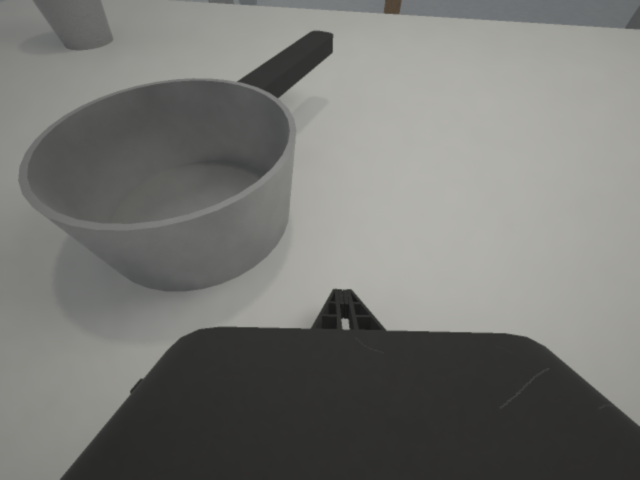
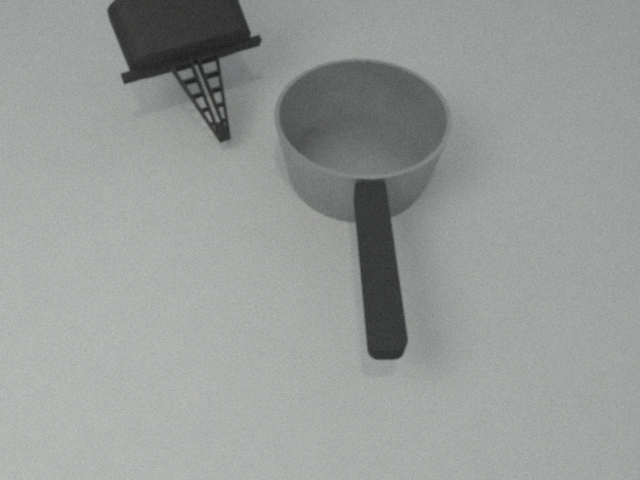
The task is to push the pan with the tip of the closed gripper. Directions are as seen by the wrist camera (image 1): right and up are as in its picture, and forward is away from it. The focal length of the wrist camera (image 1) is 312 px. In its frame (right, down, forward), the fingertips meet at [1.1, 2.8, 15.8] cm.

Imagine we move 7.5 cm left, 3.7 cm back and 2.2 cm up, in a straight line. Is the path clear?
Yes

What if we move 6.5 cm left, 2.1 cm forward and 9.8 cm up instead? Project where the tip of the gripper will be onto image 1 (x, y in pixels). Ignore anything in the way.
[225, 119]

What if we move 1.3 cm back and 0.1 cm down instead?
[343, 302]

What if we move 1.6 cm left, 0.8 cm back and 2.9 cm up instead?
[310, 238]

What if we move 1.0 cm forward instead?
[340, 292]

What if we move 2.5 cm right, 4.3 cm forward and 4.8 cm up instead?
[375, 209]

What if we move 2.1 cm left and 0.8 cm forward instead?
[302, 293]
